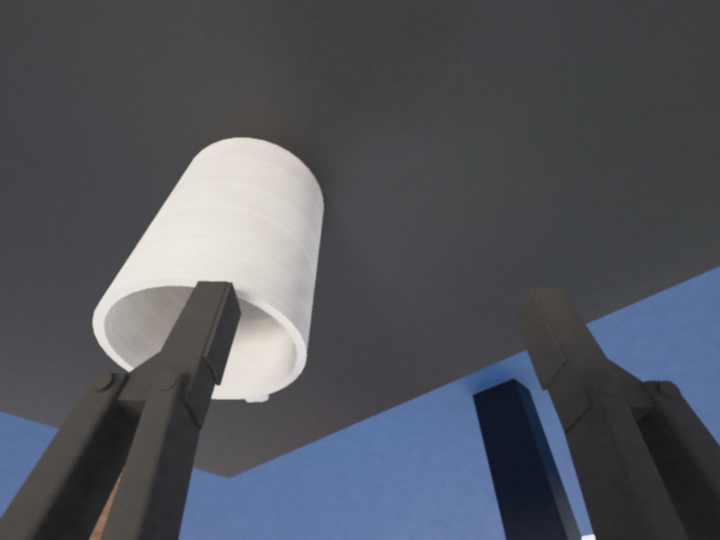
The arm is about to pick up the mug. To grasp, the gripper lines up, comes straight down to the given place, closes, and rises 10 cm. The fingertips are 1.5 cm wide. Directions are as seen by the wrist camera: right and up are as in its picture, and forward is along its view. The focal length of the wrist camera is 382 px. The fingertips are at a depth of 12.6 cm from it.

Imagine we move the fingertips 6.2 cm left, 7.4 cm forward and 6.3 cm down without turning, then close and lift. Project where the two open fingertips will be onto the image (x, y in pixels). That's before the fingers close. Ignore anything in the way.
[163, 407] and [344, 410]

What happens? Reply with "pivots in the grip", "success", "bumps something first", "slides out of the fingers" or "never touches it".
never touches it
